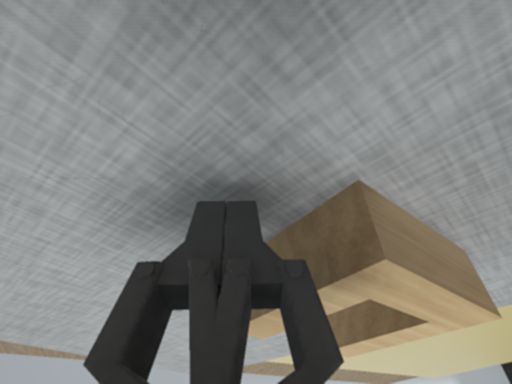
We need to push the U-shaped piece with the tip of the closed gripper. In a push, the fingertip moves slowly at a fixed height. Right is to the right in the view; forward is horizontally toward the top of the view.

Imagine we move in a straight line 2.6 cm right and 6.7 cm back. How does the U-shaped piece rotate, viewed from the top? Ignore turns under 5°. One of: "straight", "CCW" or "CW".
CCW

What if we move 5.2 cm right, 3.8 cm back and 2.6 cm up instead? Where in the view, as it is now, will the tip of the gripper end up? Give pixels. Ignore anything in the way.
[360, 326]

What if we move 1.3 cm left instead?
[192, 218]
